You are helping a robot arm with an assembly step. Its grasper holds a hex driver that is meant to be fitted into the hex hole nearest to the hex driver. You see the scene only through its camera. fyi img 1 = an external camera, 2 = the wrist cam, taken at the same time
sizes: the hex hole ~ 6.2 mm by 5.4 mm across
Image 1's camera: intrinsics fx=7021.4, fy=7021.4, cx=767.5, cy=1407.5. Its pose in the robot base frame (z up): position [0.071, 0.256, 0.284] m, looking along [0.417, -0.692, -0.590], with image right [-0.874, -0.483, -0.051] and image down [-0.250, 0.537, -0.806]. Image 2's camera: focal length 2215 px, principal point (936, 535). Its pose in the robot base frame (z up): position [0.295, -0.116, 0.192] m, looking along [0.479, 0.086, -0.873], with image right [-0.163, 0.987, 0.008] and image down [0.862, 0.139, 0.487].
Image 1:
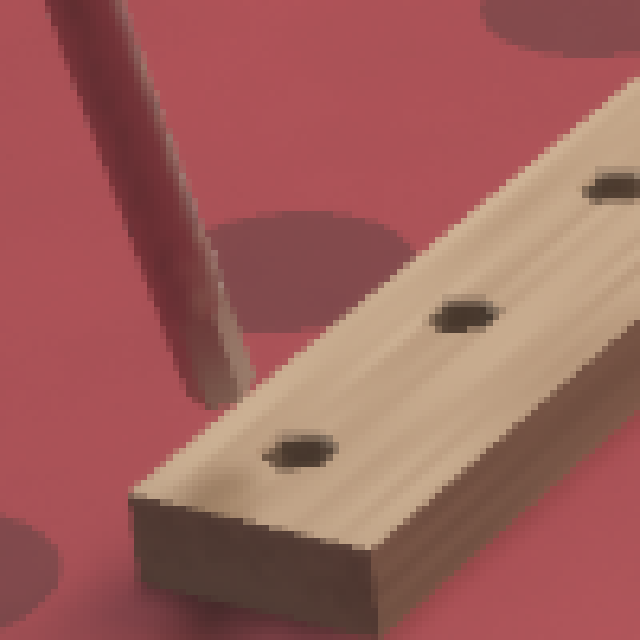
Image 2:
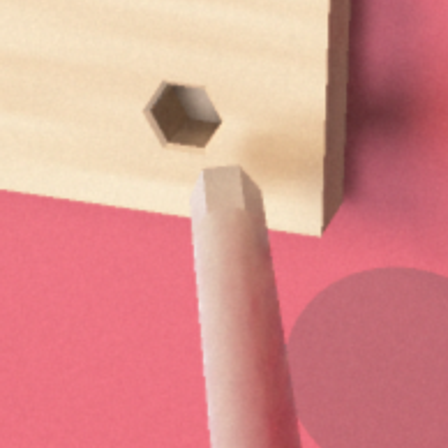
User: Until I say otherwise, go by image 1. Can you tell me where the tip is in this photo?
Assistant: (222, 388)
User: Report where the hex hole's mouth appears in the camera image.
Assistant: (298, 450)
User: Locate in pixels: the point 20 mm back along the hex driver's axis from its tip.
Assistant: (157, 207)
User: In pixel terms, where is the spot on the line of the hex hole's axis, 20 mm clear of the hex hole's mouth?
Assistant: (276, 231)
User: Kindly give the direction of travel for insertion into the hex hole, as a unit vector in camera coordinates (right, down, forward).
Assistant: [0.05, 0.81, 0.59]
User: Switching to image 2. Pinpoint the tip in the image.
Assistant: (225, 192)
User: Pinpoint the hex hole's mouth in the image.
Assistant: (184, 117)
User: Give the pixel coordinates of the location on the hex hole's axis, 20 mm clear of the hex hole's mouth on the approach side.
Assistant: (110, 200)
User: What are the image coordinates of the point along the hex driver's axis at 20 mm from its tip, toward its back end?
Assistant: (237, 293)
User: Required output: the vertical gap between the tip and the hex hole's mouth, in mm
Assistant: 8 mm
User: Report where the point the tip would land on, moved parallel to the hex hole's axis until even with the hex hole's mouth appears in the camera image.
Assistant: (250, 161)
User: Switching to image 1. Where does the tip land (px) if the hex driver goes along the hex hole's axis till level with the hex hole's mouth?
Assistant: (231, 473)
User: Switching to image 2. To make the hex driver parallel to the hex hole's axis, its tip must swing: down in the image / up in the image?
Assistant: Down
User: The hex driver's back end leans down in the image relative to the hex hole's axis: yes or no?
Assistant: Yes
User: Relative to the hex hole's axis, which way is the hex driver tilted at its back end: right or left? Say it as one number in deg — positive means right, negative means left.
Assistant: 17
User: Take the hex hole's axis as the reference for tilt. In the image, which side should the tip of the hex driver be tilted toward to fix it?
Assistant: Right
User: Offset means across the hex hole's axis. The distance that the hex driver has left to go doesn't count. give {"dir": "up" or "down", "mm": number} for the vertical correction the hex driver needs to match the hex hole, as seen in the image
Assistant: {"dir": "up", "mm": 4}
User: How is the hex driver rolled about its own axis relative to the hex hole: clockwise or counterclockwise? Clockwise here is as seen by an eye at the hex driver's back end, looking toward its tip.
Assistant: Counterclockwise
